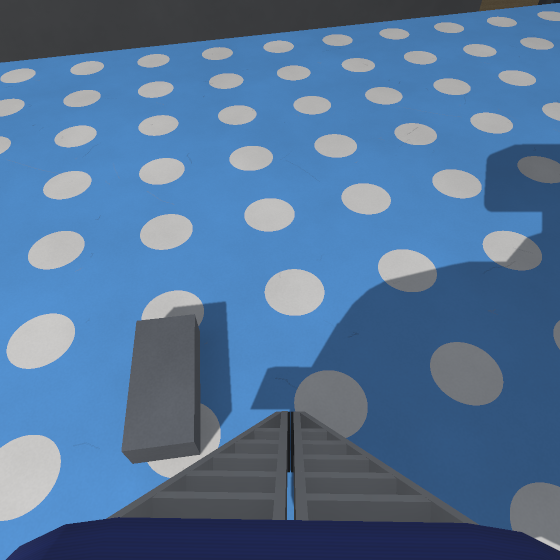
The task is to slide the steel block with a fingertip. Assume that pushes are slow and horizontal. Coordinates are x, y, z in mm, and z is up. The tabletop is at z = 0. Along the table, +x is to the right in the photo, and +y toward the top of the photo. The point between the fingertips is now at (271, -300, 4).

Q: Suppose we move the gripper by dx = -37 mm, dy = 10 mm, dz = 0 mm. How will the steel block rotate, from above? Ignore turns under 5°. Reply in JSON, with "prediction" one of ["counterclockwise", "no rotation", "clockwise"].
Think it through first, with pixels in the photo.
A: The push goes from (290, 429) to (180, 399).
In the photo, it goes mostly left.
The center of mass is at (166, 383).
The push's line passes below the center of mass.
Pushing left, below the center of mass, turns it clockwise.
Answer: {"prediction": "clockwise"}

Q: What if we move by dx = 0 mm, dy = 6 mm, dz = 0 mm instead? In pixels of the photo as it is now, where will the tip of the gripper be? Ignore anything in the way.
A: (290, 409)

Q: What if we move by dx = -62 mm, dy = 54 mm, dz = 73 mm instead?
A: (62, 133)

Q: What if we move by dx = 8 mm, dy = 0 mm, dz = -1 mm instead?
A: (315, 429)
